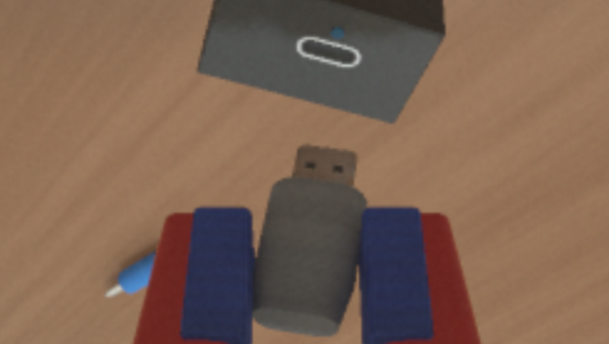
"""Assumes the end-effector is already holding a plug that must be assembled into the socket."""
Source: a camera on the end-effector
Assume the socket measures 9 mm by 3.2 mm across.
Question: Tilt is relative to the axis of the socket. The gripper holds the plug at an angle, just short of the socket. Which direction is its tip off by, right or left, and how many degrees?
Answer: Right, 5 degrees
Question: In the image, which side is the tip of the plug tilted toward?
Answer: Right
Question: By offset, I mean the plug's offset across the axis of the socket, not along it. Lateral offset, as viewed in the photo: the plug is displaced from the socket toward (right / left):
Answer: Right
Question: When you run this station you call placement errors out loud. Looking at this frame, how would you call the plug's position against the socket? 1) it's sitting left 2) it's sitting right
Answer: 2
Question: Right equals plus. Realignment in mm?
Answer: -1.0 mm
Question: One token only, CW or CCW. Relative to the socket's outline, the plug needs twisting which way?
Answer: CW
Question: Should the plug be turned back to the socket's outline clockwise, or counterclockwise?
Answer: clockwise
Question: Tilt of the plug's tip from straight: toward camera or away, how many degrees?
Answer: Toward, 6°
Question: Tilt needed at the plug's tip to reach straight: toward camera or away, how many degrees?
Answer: Away, 6°
